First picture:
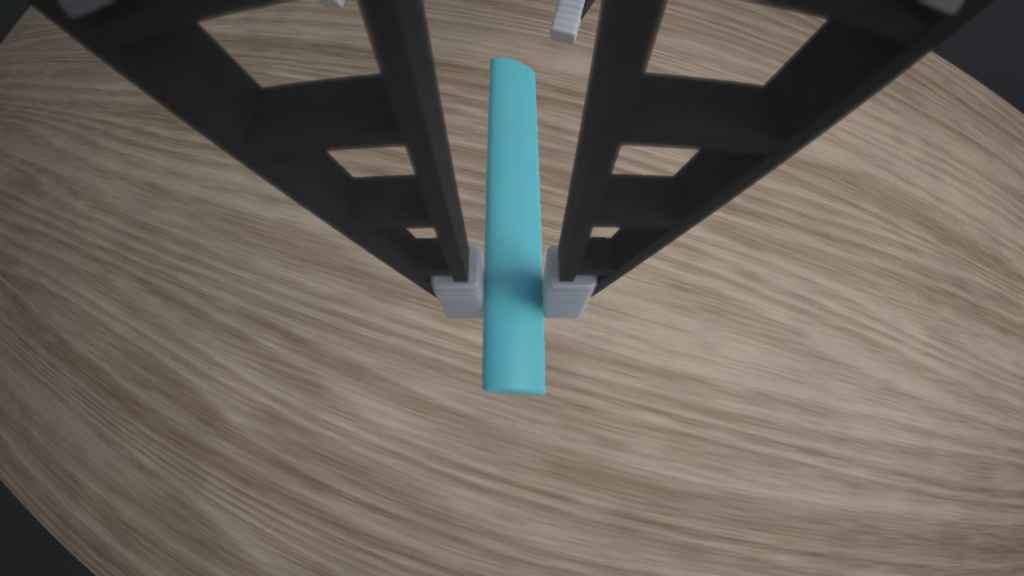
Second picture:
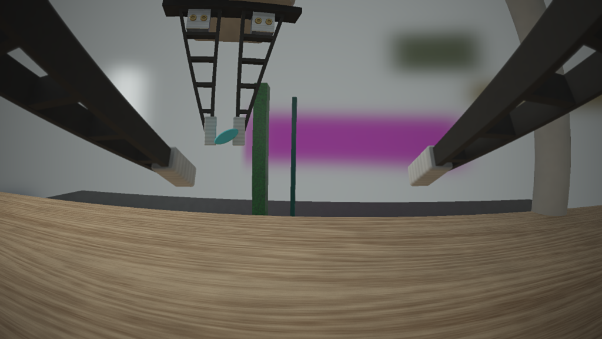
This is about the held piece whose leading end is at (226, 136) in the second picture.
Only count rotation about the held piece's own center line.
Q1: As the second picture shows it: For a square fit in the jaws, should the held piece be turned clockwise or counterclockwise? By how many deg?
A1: clockwise, 28 degrees
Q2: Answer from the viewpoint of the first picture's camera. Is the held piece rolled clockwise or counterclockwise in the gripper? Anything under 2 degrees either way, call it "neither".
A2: clockwise
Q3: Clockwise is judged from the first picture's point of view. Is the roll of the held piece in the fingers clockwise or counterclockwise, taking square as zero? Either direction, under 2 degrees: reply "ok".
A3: clockwise
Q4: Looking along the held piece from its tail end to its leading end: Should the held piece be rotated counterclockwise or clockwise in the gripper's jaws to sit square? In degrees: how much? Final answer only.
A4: counterclockwise, 28 degrees
